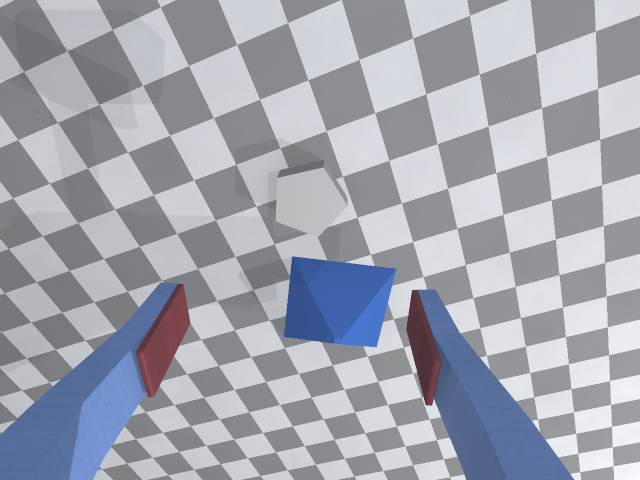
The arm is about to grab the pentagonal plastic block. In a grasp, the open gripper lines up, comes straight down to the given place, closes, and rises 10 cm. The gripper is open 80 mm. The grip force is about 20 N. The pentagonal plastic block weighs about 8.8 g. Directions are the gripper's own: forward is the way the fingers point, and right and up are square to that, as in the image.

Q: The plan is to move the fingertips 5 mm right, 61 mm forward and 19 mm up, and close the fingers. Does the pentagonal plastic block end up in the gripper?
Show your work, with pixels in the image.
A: Open fingertips: (233, 194) and (401, 198)
Their height above the table: 7 mm
Way in: clear.
The fingers overlap it by 5 mm from their tips.
Width at the pads: 33 mm
Once gripped, the pads press on it head-on.
Weight: about 8.8 g
Center of mass: (309, 198), 1 mm horizontally from the middle of where it's gripped
The pads can hold that.
Answer: Yes.

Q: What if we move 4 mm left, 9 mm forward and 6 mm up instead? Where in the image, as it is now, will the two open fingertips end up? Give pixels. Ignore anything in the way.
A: (182, 274) and (395, 280)
